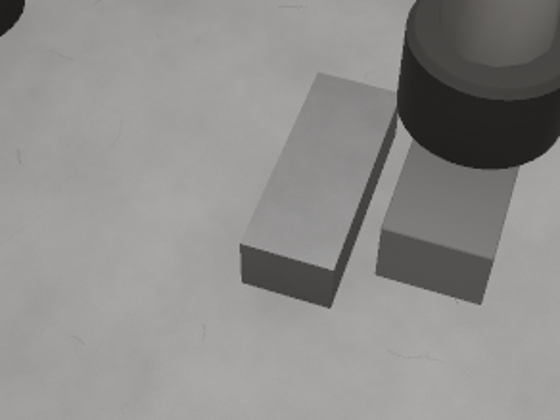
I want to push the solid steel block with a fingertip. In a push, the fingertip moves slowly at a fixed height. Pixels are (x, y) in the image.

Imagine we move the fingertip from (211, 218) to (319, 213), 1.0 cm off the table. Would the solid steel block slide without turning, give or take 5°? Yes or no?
No
